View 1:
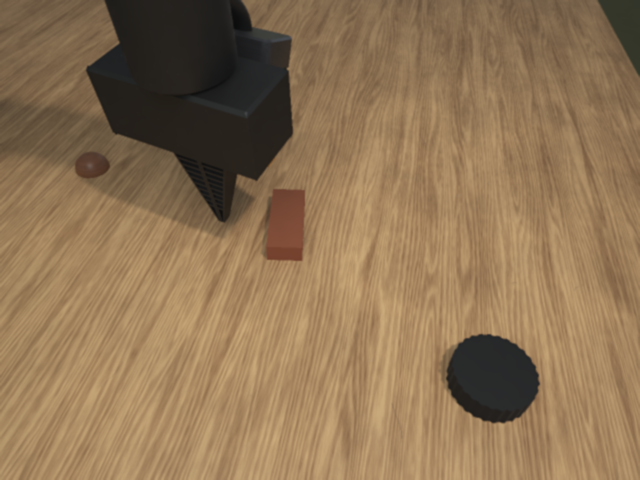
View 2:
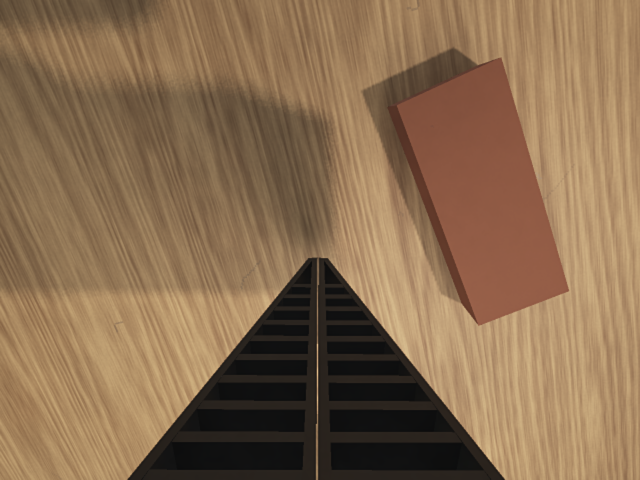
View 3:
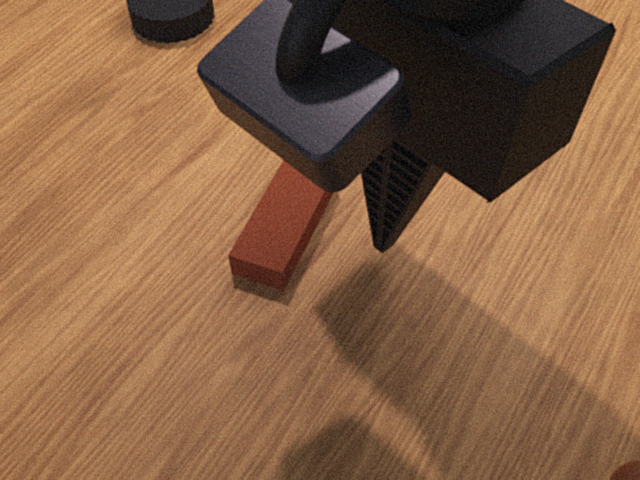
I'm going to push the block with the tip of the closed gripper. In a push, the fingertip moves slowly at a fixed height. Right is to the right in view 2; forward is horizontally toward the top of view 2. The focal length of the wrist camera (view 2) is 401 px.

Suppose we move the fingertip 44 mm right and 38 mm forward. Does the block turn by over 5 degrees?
Yes.
